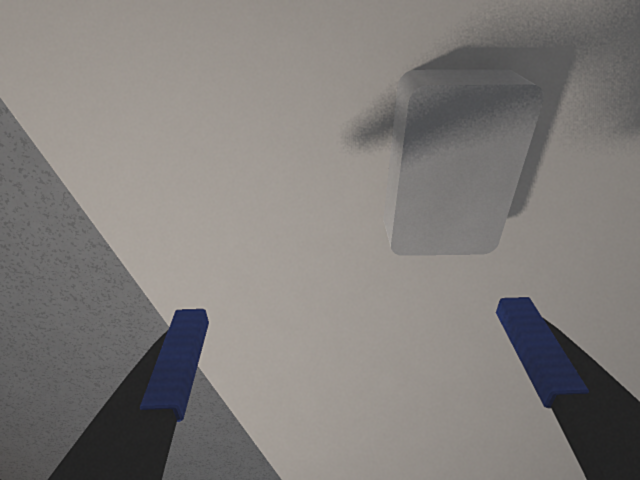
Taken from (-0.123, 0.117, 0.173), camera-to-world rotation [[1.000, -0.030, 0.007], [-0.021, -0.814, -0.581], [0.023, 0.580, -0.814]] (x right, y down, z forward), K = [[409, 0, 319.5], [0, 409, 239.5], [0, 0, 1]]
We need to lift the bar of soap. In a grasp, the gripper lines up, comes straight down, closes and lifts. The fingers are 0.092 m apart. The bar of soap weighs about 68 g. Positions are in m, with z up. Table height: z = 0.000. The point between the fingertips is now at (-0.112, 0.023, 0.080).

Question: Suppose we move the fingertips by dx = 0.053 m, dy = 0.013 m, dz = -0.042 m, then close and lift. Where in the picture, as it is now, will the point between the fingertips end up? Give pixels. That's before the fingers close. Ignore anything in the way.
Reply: (481, 201)

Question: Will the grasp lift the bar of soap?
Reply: No.

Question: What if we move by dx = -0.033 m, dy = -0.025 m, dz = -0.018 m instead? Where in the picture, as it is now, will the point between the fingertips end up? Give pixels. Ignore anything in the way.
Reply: (263, 325)

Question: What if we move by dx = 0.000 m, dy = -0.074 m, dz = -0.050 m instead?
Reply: (340, 343)

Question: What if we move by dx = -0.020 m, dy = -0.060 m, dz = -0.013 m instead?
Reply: (300, 390)

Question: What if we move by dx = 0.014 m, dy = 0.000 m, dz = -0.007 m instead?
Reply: (394, 294)

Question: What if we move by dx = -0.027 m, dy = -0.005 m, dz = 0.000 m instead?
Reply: (270, 324)

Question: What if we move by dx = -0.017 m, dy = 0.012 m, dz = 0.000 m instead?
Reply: (295, 284)

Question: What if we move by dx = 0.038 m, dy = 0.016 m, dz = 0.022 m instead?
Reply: (513, 321)
